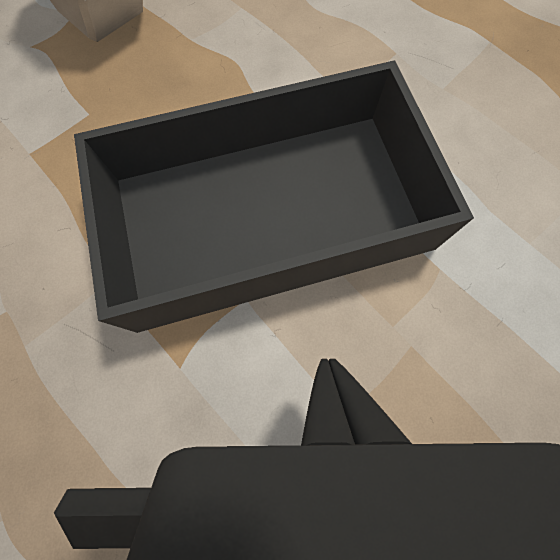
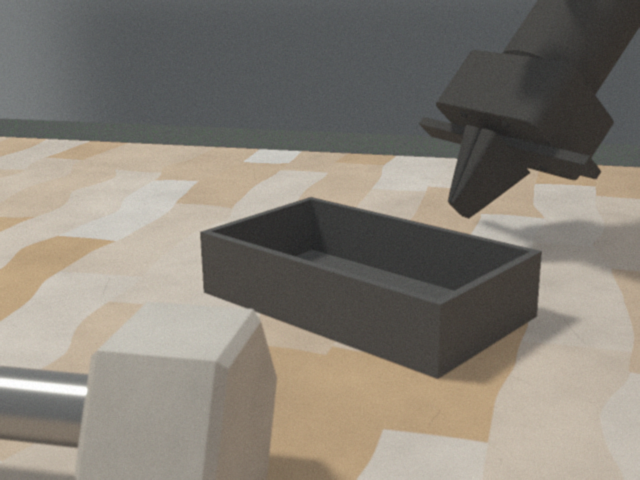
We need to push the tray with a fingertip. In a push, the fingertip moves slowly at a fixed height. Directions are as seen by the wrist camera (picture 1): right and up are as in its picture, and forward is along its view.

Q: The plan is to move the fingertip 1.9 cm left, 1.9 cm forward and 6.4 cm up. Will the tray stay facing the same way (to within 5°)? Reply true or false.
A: true

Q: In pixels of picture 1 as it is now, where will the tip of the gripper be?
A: (274, 210)
